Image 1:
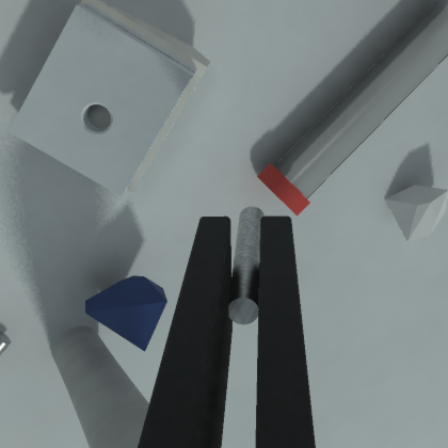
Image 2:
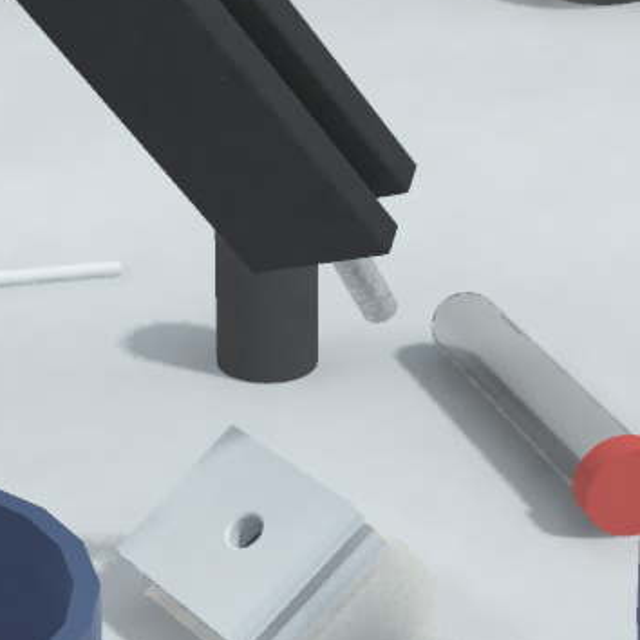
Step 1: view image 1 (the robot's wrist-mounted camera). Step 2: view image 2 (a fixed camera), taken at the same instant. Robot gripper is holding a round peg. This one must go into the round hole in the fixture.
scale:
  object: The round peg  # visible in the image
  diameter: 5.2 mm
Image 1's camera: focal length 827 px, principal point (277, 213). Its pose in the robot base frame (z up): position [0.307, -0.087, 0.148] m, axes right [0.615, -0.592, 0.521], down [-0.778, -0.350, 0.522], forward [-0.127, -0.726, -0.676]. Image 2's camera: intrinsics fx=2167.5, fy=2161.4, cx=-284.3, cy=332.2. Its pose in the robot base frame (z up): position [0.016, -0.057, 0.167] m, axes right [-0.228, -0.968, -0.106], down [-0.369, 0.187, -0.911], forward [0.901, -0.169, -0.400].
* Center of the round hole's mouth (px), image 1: (96, 118)
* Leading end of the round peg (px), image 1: (252, 217)
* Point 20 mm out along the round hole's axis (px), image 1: (75, 136)
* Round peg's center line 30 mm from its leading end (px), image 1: (244, 295)
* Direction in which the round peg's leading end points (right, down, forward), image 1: [0.01, -0.43, 0.90]
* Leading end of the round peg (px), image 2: (380, 309)
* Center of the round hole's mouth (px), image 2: (244, 530)
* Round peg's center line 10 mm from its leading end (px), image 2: (356, 268)
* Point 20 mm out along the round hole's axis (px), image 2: (171, 455)
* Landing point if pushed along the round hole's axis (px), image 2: (410, 345)
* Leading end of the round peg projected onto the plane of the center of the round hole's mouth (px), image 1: (252, 205)
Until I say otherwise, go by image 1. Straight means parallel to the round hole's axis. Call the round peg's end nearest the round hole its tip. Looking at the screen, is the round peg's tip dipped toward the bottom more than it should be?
No
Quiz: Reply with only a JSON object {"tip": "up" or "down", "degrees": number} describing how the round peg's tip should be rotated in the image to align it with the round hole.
{"tip": "down", "degrees": 9.6}
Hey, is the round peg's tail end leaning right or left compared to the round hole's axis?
Left
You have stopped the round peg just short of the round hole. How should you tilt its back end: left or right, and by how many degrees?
Right, 1.5°
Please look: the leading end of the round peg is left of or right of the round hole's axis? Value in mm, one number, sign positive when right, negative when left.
+32.0
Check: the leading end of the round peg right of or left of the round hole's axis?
Right
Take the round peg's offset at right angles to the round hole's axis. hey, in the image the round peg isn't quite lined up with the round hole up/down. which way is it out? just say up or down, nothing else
down
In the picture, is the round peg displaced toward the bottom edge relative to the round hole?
Yes
